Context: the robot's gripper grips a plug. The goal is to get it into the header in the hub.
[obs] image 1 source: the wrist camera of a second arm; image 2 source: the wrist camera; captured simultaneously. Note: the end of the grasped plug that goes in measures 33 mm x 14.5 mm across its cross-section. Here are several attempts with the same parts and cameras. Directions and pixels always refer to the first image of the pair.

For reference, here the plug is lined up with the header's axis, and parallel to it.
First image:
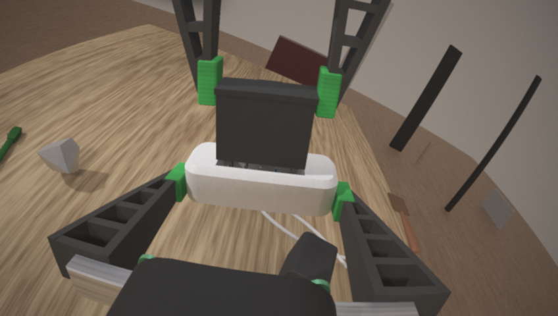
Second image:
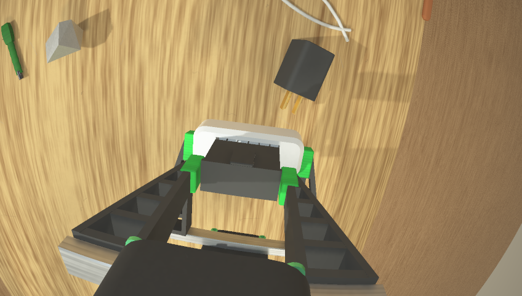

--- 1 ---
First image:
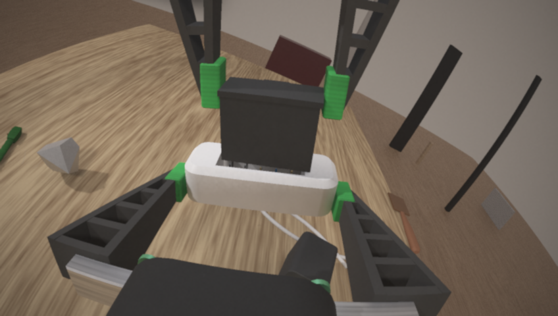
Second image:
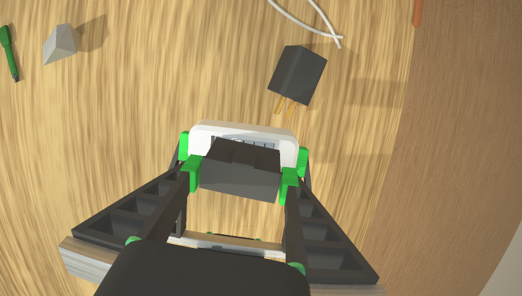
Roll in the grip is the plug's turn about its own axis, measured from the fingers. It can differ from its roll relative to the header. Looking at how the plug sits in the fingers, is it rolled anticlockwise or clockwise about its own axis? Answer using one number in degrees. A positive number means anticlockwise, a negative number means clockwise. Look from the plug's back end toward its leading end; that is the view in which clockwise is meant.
-5

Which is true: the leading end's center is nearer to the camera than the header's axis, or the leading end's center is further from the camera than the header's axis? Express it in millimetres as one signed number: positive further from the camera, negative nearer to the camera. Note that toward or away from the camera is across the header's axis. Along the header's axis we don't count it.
-1

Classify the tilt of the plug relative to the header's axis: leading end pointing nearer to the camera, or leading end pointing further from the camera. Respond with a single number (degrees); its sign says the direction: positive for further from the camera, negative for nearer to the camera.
3
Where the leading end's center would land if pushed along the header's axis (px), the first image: (267, 161)
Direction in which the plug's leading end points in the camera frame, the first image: [-0.08, 0.83, 0.56]
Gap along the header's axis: 3 mm

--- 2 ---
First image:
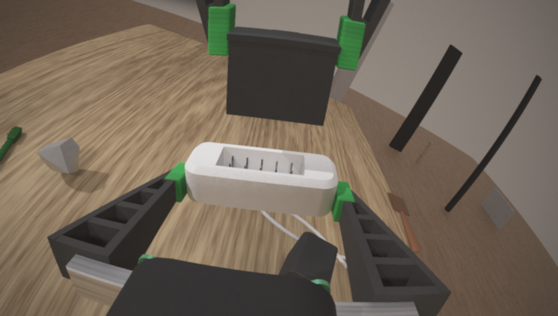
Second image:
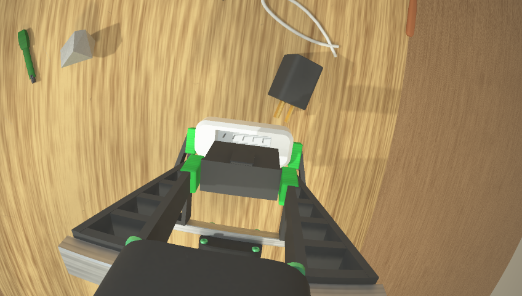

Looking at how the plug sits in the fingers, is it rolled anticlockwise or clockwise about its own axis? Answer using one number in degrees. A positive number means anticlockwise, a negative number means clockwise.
0

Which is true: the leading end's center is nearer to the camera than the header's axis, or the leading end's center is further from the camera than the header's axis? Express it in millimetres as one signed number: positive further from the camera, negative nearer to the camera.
0

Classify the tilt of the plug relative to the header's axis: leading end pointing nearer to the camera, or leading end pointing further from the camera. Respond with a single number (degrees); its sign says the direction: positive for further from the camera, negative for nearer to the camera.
4
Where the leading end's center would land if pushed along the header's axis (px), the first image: (270, 161)
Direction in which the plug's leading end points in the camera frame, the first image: [-0.11, 0.82, 0.56]
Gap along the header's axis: 21 mm

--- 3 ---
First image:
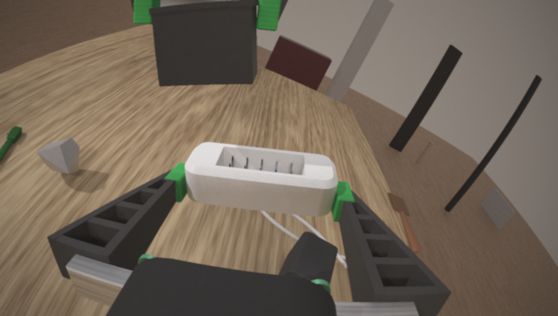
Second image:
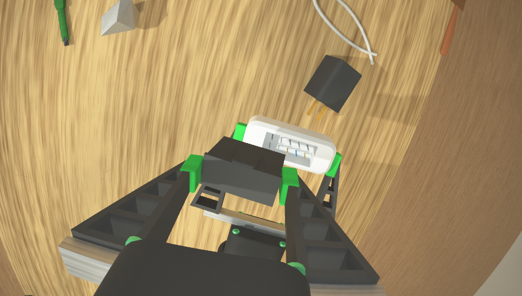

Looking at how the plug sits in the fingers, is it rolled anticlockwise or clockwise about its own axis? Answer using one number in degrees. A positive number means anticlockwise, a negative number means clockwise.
-7

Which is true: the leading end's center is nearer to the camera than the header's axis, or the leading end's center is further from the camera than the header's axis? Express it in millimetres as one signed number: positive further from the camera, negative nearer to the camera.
5

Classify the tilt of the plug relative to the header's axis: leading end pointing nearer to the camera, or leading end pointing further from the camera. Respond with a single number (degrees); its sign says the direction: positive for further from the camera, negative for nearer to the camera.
-1
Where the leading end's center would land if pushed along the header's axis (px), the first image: (209, 152)
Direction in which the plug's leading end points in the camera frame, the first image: [-0.01, 0.86, 0.51]
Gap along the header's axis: 30 mm

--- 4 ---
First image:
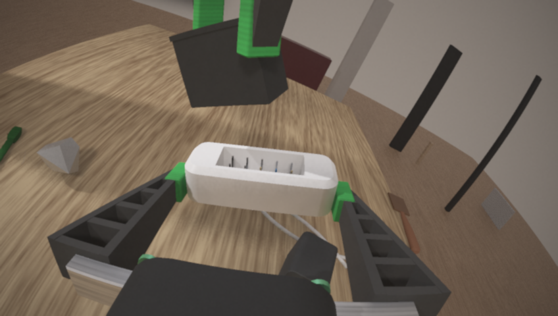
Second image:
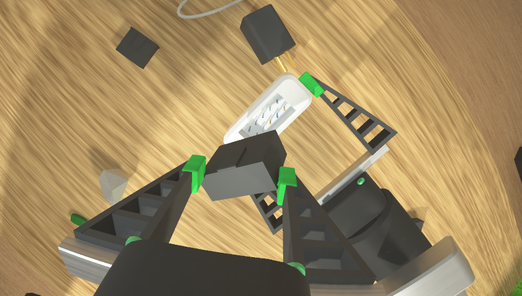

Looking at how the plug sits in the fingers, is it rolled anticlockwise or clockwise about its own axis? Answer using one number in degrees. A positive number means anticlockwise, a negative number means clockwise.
32

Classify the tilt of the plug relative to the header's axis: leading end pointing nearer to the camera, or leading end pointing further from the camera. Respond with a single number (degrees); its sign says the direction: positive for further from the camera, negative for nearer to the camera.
-3
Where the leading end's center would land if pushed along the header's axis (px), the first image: (235, 158)
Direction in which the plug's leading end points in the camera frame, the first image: [0.19, 0.86, 0.48]
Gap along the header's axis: 24 mm

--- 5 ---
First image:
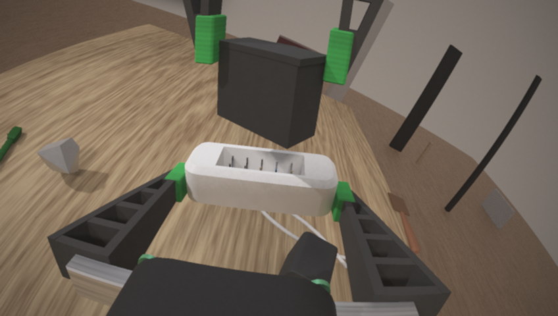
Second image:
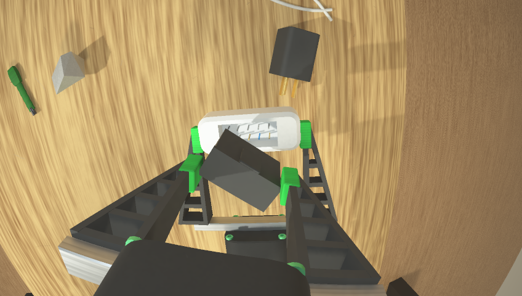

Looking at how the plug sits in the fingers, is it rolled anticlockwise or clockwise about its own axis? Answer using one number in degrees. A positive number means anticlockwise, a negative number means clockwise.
-26

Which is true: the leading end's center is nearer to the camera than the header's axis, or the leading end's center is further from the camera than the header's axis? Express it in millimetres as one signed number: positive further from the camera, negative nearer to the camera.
-5

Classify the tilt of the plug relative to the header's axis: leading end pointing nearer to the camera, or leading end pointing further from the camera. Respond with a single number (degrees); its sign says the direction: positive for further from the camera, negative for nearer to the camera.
0
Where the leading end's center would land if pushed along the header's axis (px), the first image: (260, 167)
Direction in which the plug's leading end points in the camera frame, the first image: [-0.10, 0.85, 0.51]
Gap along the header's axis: 17 mm
